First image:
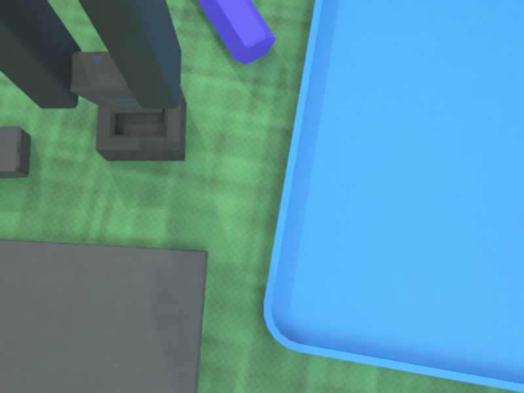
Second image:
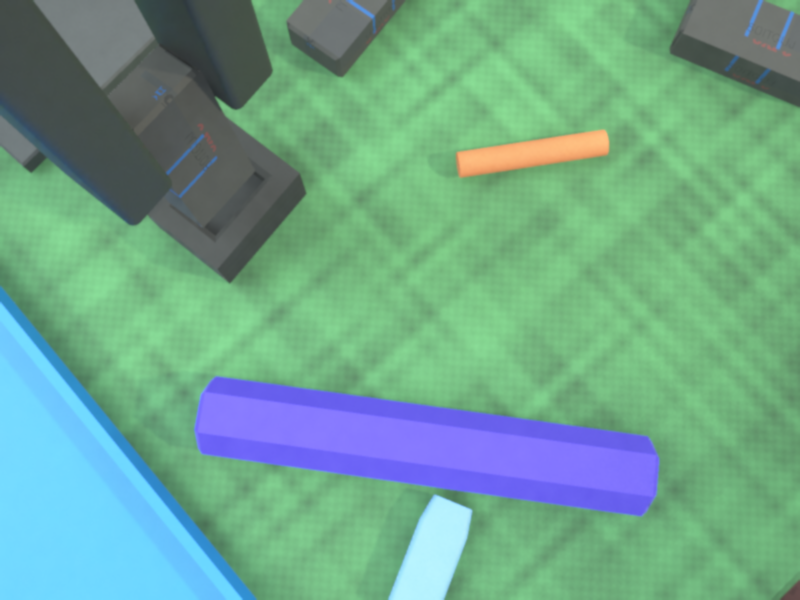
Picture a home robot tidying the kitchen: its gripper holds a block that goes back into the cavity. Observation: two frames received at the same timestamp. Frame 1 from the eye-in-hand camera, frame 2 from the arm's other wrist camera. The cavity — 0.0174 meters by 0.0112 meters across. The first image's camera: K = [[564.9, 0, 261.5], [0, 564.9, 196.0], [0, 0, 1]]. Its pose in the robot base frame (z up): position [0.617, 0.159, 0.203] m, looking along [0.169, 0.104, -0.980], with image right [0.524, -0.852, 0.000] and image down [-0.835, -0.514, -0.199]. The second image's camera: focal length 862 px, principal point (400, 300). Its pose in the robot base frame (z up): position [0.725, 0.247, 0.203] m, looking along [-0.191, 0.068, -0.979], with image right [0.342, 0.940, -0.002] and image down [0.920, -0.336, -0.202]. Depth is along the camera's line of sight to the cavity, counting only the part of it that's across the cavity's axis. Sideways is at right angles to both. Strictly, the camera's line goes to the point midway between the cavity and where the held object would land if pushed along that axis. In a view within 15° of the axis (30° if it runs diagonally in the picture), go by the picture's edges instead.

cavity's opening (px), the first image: (138, 118)
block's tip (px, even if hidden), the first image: (138, 97)
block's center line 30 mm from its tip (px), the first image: (108, 76)
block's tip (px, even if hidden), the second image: (213, 188)
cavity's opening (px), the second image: (220, 190)
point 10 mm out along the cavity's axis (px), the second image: (211, 175)
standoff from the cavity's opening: 12 mm
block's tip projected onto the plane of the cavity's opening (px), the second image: (224, 206)
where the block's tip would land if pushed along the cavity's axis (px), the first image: (145, 110)
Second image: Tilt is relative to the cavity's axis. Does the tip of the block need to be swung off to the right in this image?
No.
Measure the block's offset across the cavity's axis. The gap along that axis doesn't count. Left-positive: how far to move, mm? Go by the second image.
1 mm
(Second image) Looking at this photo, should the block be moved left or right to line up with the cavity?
It should be moved left.
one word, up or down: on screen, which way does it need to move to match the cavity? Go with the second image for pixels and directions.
up
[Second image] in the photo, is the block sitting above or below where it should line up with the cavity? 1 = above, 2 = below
2
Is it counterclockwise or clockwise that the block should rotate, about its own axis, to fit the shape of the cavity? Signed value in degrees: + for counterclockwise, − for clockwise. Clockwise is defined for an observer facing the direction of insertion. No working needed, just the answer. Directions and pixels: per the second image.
0
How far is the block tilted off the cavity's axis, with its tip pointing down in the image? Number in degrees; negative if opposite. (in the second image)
9
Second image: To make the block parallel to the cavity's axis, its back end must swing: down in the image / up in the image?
down
